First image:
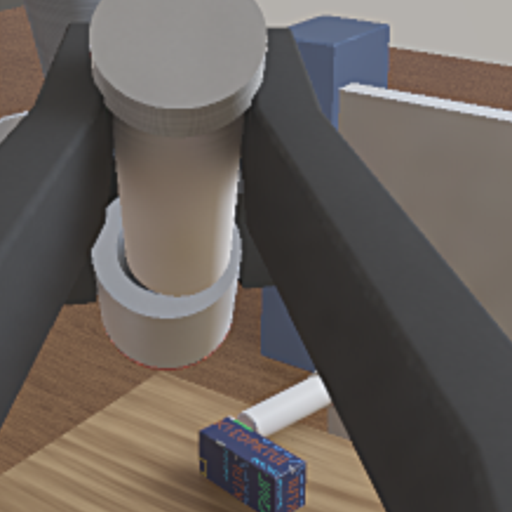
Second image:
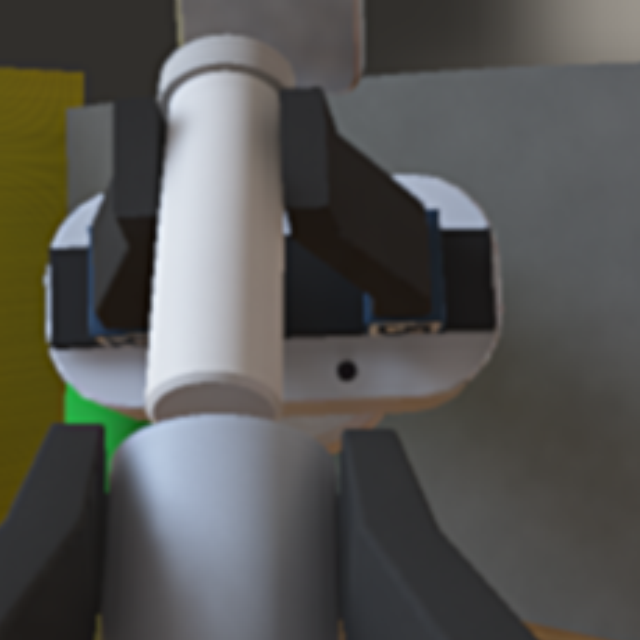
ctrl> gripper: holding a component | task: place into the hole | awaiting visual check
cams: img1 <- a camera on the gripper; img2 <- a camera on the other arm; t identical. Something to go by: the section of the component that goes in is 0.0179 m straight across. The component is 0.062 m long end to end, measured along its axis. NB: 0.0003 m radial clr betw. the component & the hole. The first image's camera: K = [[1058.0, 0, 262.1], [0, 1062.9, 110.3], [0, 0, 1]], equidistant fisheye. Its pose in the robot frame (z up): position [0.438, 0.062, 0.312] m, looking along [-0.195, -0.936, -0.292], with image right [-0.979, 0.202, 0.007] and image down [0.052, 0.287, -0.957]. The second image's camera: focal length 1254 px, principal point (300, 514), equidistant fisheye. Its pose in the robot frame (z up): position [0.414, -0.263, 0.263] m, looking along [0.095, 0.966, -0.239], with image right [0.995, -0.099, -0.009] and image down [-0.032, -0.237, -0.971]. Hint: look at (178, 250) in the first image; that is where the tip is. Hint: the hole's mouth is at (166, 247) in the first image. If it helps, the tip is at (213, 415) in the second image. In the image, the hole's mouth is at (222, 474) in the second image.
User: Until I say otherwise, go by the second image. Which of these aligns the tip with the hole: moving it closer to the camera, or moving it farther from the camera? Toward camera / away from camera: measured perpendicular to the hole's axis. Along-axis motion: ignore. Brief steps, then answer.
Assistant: The second image: tip at (213, 415), hole at (222, 474)
The first image: tip at (178, 250), hole at (166, 247)
Let g be the gap along the axis, d the offset away from the second image's camera, and s the offset to the right in the second image
s ≈ -1.3 mm
In the second image it looks 7.7 mm out along the axis: 0.87 g - 0.48 d = 7.7
In the first image it looks -0.4 mm out along the axis: 0.42 g - 0.9 d - 0.09 s = -0.4
Solving: g = 12.3 mm, d = 6.3 mm
So: Closer
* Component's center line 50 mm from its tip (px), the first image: (177, 88)
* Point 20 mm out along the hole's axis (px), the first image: (166, 197)
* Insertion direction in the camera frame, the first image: [-0.08, 0.53, 0.84]
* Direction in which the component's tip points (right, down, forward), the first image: [-0.07, 0.53, 0.84]
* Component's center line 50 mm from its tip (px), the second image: (225, 138)
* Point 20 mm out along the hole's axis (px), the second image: (225, 339)
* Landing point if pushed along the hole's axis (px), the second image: (211, 498)
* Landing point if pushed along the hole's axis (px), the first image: (177, 278)
